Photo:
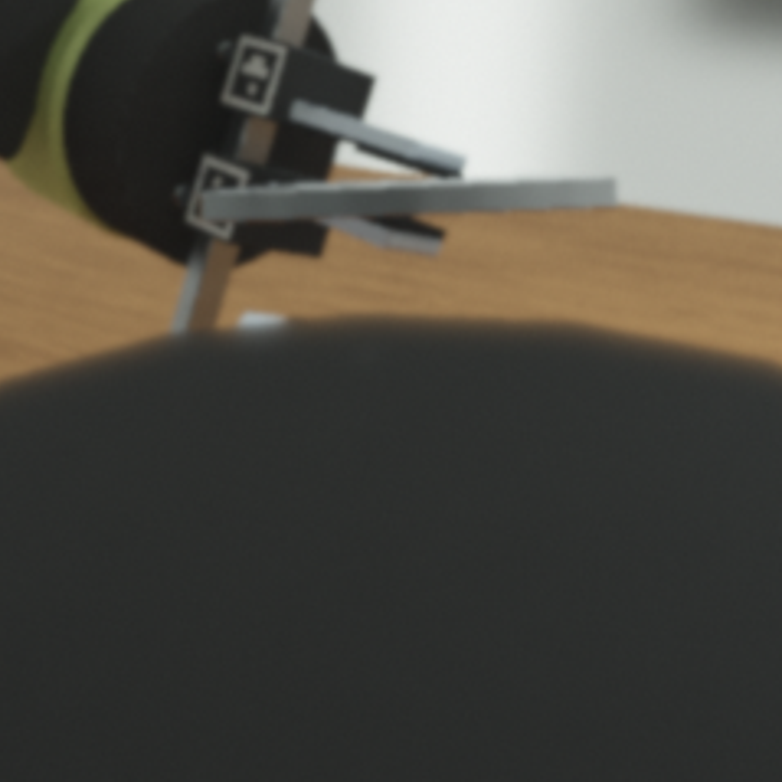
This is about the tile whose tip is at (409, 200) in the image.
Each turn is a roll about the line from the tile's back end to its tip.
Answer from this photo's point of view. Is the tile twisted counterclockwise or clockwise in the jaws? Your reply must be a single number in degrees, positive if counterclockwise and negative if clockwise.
20
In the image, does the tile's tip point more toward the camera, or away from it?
toward
